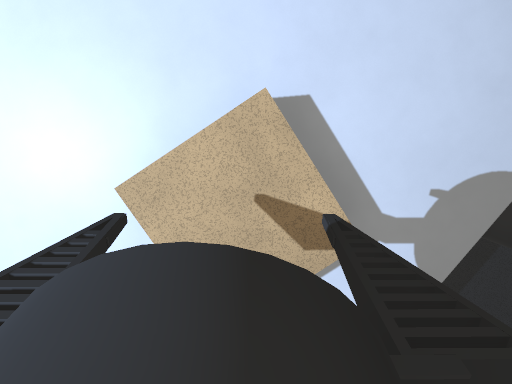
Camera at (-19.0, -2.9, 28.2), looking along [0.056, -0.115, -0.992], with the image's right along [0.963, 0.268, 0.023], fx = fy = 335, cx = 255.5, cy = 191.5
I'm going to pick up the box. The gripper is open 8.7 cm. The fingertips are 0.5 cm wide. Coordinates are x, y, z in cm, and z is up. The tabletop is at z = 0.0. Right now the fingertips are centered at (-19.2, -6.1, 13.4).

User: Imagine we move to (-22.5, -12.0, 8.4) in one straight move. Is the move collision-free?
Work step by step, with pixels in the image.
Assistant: Path of the gripper's tip: (225, 218) to (153, 279)
Height above the table: 13.4 cm to 8.4 cm
Nothing is in the way.
Answer: Yes

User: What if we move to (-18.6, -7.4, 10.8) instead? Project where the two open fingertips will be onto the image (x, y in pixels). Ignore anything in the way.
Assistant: (151, 235) and (315, 235)

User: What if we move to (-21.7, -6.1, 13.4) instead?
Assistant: (72, 202) and (270, 203)
